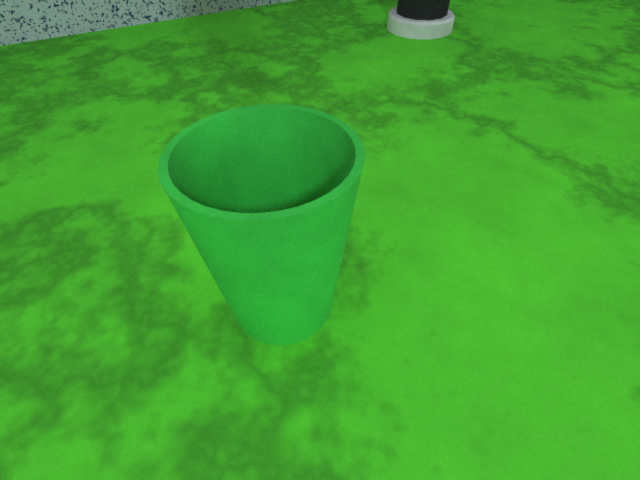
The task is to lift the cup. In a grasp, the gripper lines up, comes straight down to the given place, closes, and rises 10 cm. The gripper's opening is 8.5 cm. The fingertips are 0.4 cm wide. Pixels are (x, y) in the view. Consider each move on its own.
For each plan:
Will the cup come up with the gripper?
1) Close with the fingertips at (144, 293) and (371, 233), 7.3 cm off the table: No.
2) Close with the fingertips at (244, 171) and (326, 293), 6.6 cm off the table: No.
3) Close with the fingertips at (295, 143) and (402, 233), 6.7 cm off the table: No.
